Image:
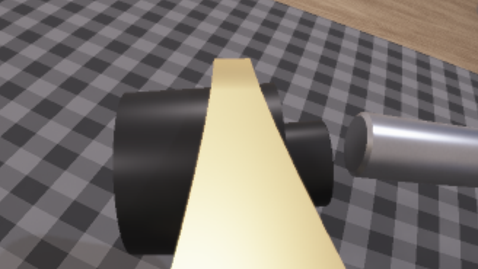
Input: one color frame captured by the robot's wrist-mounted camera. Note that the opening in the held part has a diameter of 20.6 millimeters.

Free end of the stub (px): (354, 143)
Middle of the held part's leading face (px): (324, 163)
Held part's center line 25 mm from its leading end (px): (241, 169)
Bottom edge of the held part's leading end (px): (326, 205)
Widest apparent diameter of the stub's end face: 57 px
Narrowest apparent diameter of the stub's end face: 22 px
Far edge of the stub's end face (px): (344, 143)
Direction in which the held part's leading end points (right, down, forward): [1.00, -0.06, -0.03]
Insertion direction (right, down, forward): [0.98, 0.18, 0.07]
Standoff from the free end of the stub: 6.5 mm
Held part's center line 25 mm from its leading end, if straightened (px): (243, 151)
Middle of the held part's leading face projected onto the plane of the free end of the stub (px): (344, 165)
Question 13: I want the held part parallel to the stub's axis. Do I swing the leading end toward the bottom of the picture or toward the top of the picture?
Down
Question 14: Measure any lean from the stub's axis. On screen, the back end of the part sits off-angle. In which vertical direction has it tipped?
Down
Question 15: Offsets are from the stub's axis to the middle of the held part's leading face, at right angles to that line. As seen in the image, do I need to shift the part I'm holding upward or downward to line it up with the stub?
upward
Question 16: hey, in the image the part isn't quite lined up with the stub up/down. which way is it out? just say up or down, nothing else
down
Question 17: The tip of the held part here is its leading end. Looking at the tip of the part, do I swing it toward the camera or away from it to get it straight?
Away
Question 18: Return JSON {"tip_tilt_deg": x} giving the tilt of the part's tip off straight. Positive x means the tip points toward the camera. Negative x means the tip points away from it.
{"tip_tilt_deg": 8}
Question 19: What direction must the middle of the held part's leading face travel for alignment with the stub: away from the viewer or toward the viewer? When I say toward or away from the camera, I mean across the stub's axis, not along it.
Toward
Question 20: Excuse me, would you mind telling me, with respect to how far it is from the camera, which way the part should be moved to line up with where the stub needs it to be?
Nearer the camera
